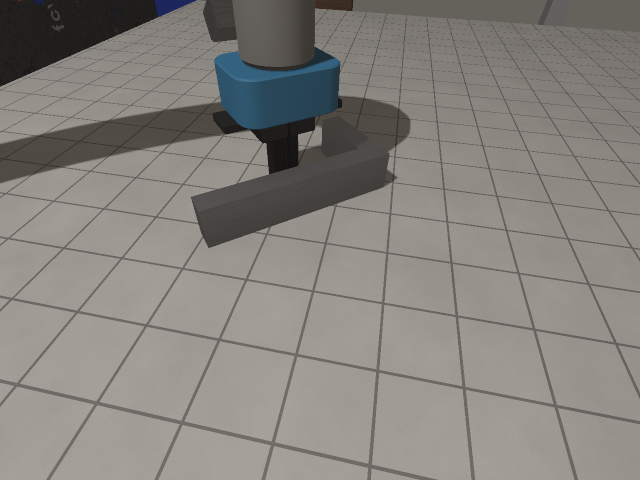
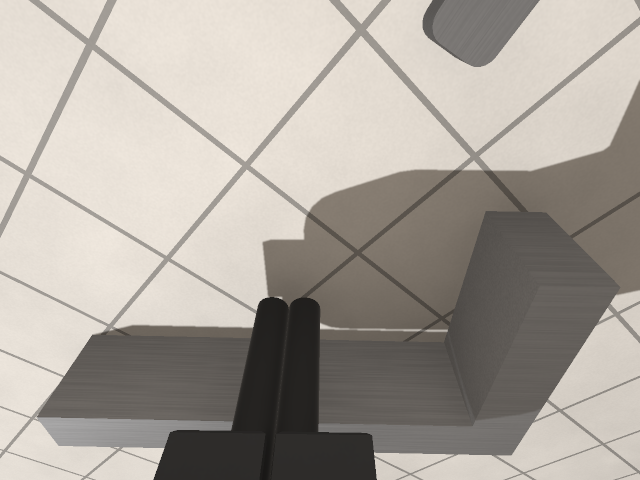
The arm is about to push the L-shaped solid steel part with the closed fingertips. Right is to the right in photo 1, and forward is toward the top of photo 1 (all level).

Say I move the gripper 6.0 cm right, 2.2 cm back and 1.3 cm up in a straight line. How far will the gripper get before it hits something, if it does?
About 1.3 cm
